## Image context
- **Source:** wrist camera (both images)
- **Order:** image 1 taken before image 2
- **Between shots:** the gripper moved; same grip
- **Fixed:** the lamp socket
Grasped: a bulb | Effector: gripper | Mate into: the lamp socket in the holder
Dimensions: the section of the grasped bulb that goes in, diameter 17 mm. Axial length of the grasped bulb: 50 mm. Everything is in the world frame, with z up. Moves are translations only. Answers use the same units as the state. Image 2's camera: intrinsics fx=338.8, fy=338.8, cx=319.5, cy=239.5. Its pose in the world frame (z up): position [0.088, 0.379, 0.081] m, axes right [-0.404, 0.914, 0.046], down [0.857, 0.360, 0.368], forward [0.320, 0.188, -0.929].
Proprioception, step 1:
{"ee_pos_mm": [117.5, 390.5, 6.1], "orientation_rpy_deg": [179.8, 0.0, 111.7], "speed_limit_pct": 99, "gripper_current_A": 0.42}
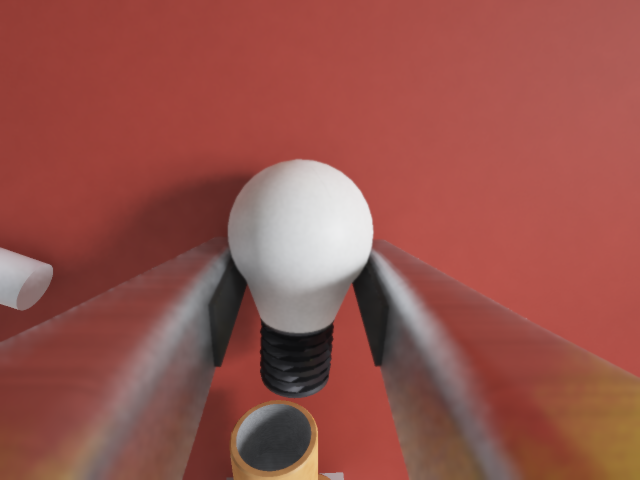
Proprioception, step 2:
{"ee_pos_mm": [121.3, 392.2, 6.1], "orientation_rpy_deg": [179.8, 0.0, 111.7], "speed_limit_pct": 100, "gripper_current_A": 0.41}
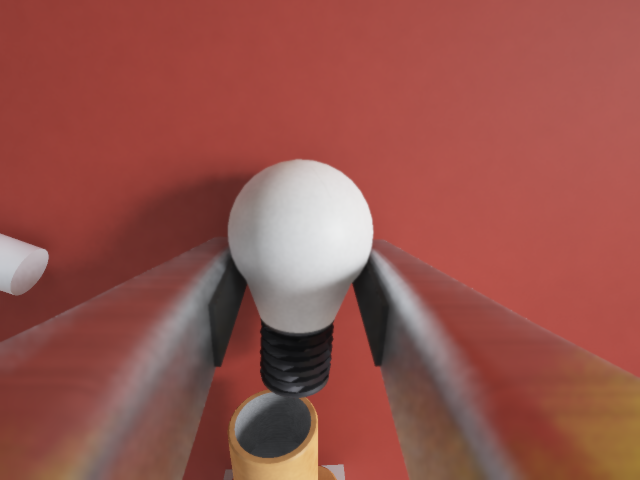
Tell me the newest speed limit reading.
100%

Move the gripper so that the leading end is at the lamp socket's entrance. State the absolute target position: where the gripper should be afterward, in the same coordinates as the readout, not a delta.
[132.1, 391.2, 11.0]

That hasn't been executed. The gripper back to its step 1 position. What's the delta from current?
[-3.8, -1.7, 0.0]
